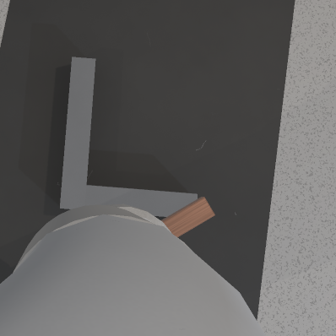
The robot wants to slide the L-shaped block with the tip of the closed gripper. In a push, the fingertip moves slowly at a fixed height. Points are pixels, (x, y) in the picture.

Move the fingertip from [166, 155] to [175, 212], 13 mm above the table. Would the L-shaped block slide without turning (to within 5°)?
No.

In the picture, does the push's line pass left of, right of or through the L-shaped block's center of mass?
Right of it

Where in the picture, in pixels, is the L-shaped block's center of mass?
[103, 161]
